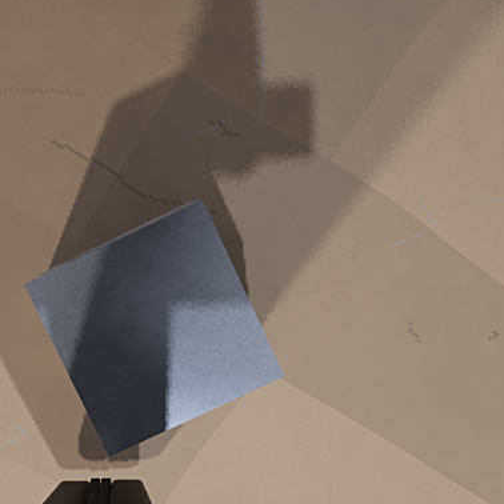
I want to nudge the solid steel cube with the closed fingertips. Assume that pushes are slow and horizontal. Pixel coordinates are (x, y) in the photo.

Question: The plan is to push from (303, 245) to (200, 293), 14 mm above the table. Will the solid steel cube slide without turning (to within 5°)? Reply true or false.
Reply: true
